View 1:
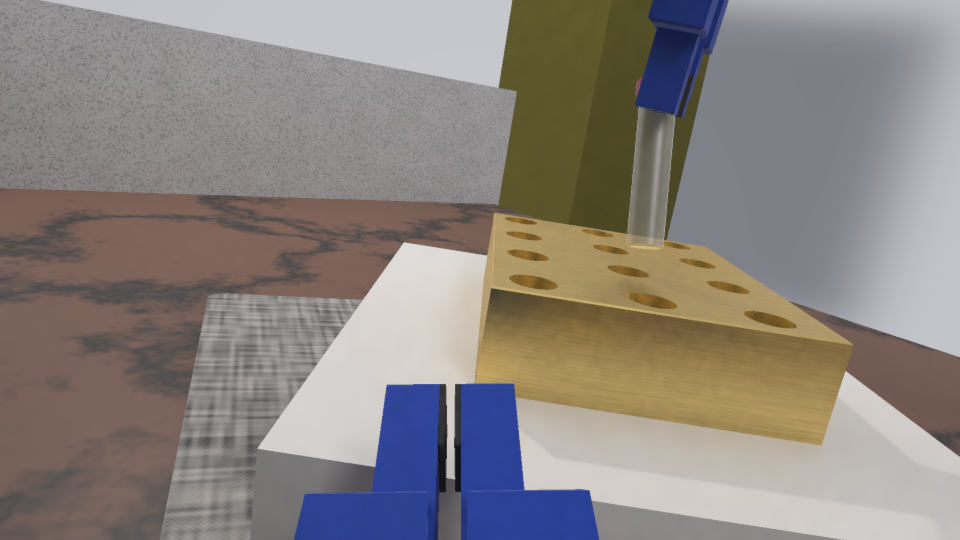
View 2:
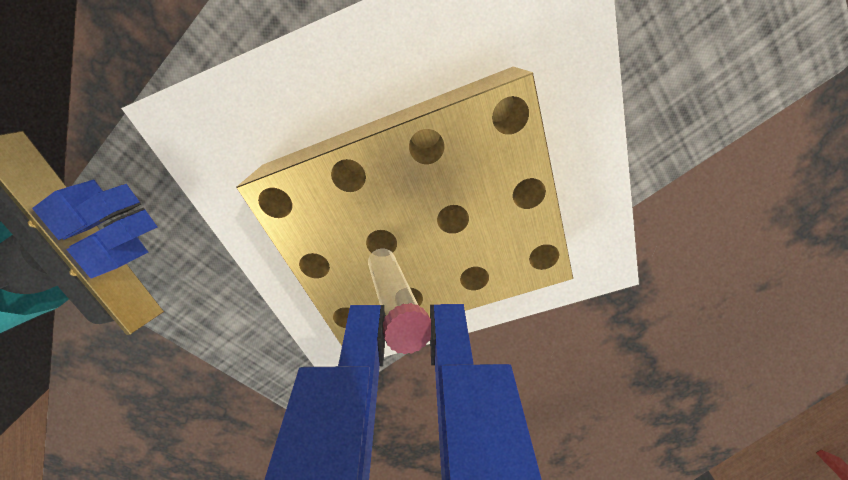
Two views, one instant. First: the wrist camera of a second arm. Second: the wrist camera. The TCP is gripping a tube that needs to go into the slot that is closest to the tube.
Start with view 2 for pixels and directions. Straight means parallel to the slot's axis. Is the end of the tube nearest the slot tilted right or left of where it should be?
left

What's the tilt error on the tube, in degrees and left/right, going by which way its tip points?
12° left

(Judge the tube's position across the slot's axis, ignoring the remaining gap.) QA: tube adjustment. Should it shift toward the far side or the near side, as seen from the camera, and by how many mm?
Near side, 4 mm

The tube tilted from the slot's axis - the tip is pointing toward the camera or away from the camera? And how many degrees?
Away, 11 deg

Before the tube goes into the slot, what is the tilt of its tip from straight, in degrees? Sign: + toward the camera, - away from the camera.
-11°

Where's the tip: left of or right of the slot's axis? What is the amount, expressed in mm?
Right, 1 mm
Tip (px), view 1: [644, 247]
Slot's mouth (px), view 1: [628, 271]
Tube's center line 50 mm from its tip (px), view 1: [656, 121]
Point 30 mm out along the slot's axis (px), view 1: [644, 197]
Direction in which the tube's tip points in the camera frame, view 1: [-0.10, 0.99, -0.03]
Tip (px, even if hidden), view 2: [381, 260]
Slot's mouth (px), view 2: [381, 243]
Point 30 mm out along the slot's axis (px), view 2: [376, 275]
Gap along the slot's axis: 11 mm
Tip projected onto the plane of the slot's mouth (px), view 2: [382, 250]
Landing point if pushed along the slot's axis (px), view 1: [638, 273]

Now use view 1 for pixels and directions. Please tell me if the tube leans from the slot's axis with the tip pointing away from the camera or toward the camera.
Toward

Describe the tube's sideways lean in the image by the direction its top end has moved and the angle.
Left, 7°
